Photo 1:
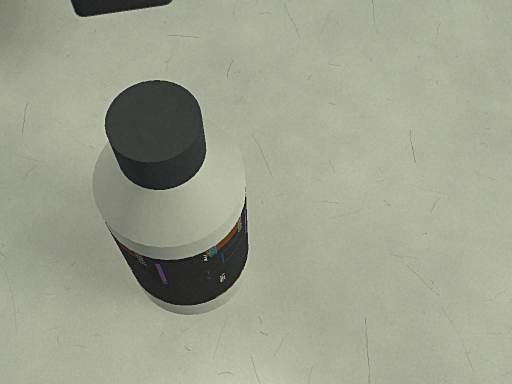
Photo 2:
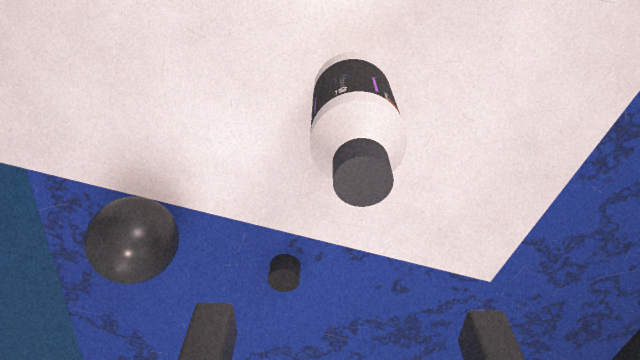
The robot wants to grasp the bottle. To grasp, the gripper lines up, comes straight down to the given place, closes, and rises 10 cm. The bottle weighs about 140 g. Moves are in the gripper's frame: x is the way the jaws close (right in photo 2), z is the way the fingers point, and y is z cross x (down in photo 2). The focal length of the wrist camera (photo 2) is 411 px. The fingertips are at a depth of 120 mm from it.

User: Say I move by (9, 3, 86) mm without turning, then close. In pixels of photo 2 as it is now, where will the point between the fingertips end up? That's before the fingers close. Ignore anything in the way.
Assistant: (359, 172)

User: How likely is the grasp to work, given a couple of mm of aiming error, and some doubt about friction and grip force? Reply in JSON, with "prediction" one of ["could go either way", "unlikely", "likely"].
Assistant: {"prediction": "likely"}
